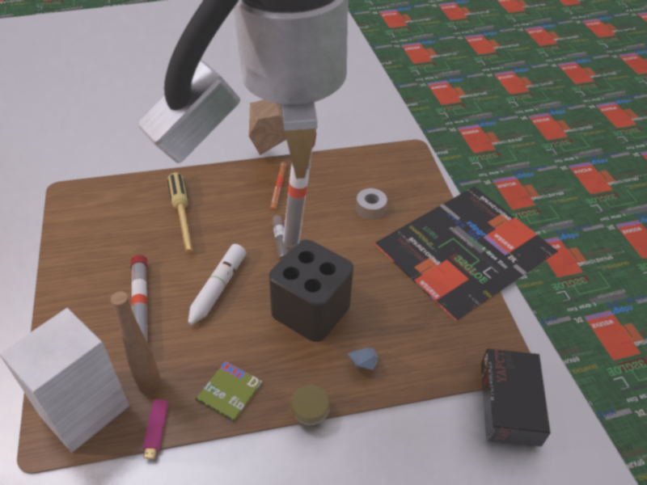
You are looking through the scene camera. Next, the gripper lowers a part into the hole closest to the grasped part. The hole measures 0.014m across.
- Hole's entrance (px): (291, 273)
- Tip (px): (291, 241)
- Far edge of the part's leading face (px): (290, 236)
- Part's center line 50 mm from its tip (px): (297, 194)
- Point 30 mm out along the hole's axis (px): (290, 249)
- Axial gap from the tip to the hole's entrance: 42 mm
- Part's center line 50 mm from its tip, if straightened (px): (290, 194)
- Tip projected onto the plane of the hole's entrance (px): (291, 276)

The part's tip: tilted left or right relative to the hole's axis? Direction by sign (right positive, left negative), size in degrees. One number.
-6

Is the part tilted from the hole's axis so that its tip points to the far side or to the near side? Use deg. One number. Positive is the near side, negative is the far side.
-1

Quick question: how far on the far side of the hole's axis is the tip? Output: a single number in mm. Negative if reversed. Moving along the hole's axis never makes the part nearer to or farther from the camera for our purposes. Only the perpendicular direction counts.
-3

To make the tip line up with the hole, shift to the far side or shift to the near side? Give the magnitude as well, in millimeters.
Far side, 3 mm
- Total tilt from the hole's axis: 6 degrees
